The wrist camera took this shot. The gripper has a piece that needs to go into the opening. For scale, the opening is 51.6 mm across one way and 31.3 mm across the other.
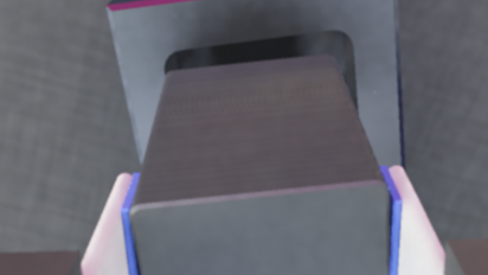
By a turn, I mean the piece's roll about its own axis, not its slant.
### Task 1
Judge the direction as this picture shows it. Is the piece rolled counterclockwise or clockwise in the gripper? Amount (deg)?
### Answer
4.2° counterclockwise
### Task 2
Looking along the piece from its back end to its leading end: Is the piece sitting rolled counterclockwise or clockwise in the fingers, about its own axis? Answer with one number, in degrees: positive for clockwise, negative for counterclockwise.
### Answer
-4.2
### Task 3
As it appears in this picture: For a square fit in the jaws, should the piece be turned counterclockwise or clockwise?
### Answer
clockwise
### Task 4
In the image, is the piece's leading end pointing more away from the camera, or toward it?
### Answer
away
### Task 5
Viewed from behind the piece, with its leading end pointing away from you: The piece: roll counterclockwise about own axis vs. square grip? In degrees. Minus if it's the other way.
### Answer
+4.2
